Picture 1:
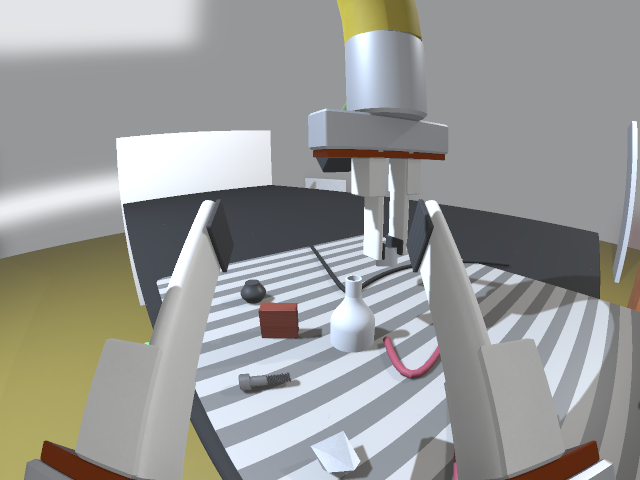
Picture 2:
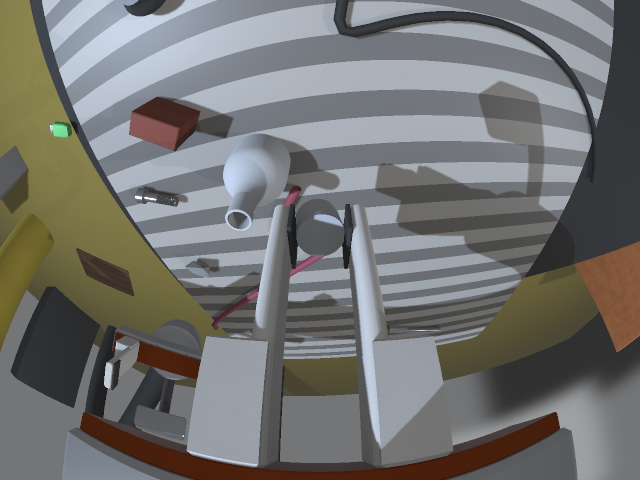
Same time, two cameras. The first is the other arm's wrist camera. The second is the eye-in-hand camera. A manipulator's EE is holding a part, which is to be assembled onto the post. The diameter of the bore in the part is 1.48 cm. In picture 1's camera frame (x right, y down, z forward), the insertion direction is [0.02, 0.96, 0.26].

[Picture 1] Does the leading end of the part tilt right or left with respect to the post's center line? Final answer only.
right

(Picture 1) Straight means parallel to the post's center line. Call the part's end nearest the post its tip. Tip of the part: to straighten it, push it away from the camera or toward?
Away

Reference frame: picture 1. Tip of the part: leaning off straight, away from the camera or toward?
Toward

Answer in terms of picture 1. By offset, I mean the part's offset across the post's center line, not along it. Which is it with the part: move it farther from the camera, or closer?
Move it closer to the camera, 26.0 mm.

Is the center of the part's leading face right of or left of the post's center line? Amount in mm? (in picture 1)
right, 28.0 mm
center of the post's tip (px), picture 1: (353, 278)
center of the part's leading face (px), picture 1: (386, 265)
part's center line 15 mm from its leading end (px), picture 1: (386, 249)
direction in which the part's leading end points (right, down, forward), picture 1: [0.03, 1.00, 0.01]
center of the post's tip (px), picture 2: (238, 220)
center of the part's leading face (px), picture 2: (317, 218)
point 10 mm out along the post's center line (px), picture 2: (233, 235)
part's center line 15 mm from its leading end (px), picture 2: (320, 235)
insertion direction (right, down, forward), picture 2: [0.00, -0.71, 0.71]
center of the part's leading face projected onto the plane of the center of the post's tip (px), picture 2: (317, 214)
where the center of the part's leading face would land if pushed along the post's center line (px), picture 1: (386, 268)

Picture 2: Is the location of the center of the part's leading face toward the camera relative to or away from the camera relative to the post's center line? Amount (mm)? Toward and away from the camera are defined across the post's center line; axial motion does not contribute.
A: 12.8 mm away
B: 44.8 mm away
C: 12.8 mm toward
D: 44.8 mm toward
C
